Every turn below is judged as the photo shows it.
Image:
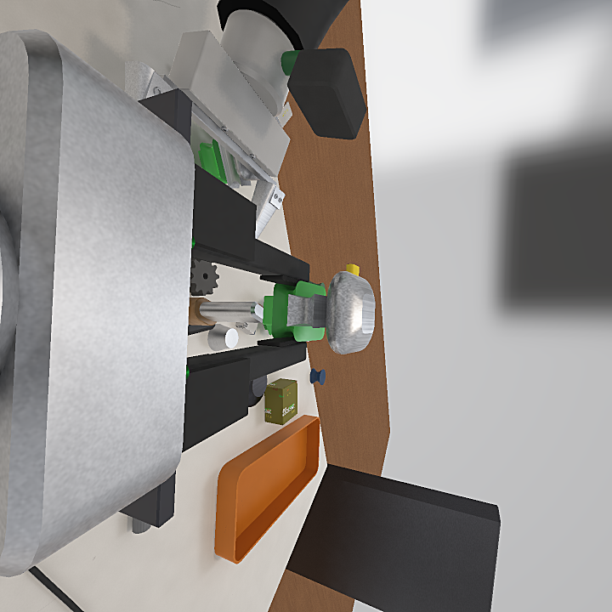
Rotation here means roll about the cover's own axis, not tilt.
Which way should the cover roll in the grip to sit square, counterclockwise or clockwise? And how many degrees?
counterclockwise, 1°
